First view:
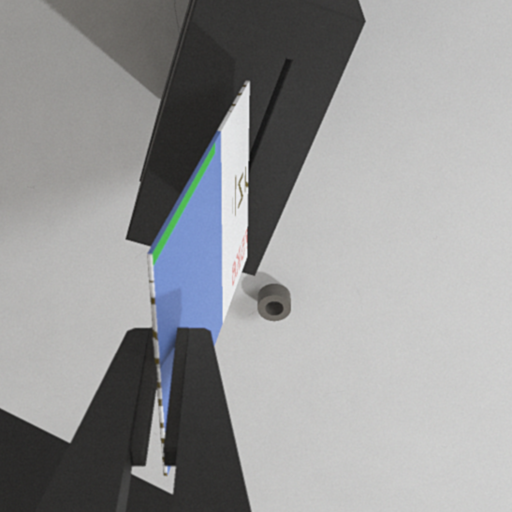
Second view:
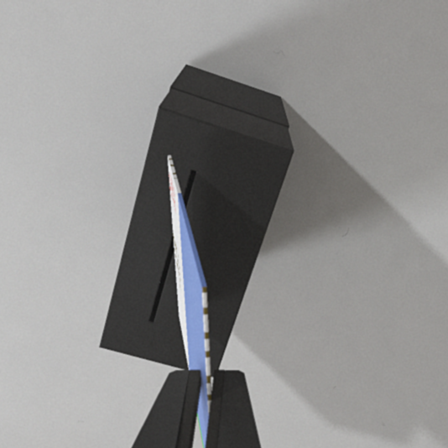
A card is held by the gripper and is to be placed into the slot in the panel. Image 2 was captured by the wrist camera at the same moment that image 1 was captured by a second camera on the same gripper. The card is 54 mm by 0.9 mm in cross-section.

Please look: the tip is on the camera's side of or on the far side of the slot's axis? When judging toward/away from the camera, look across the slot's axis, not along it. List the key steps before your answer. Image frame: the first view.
The first view: tip at [246, 174], slot at [254, 149]
The second view: tip at [175, 240], slot at [171, 250]
Let g be the gap along the axis, d the offset away from the first view's camera, and s the offset to the right in the first view
s ≈ -1.9 mm
In the first view it looks 7.1 mm out along the axis: 0.46 g + 0.89 d + 0.01 s = 7.1
In the second view it looks -3.4 mm out along the axis: 0.38 g - 0.89 d + 0.27 s = -3.4
Solving: g = 5.0 mm, d = 5.4 mm
Answer: far side

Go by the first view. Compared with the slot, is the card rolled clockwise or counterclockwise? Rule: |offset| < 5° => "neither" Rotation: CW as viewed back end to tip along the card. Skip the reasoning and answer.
counterclockwise

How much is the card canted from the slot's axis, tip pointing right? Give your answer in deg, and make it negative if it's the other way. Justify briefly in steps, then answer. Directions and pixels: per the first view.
Tip at [246, 174]
50 mm back along its center line: [204, 272]
If it were straight, that would be at [242, 284]
The difference has a component of 38.7 px left
At about 4.44 px/mm, that's 38.7 / 4.44 = 8.7 mm
Its back end leans asin(8.7 / 50) = 10° that way, so its tip points right
Answer: 10

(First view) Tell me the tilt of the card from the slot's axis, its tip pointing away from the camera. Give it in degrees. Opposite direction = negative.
3
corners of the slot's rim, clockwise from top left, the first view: [284, 61], [290, 63], [227, 225], [222, 223]
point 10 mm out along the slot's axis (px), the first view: [253, 166]
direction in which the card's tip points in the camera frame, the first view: [0.20, -0.54, 0.81]
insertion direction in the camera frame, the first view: [0.03, -0.60, 0.80]
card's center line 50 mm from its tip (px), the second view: [191, 318]
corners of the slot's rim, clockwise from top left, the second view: [190, 172], [195, 173], [154, 321], [149, 319]
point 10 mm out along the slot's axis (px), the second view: [168, 262]
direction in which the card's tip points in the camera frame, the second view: [-0.20, -0.49, 0.85]
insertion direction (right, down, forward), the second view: [-0.03, -0.46, 0.89]
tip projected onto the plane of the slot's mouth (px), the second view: [176, 234]
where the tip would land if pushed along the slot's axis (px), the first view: [246, 166]
